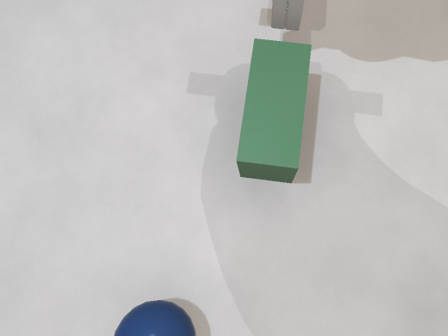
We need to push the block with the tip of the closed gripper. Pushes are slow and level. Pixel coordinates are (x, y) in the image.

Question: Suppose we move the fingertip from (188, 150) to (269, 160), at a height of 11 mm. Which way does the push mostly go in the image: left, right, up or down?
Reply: right

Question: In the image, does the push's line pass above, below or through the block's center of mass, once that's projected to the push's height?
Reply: Below it

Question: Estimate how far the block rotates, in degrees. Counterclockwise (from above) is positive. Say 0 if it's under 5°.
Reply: 31
